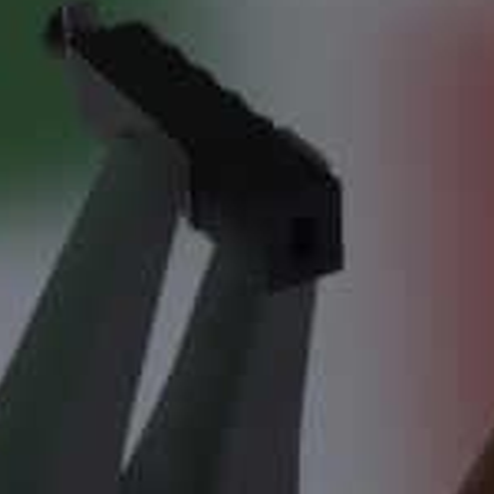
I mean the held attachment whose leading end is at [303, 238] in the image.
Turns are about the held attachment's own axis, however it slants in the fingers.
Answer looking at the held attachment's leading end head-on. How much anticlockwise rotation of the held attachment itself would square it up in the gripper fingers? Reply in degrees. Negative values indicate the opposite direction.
-20
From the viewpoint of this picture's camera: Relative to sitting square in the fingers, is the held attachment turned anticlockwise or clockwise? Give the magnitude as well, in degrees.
Anticlockwise, 20°
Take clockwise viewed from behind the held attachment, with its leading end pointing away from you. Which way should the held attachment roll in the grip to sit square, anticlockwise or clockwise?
Anticlockwise
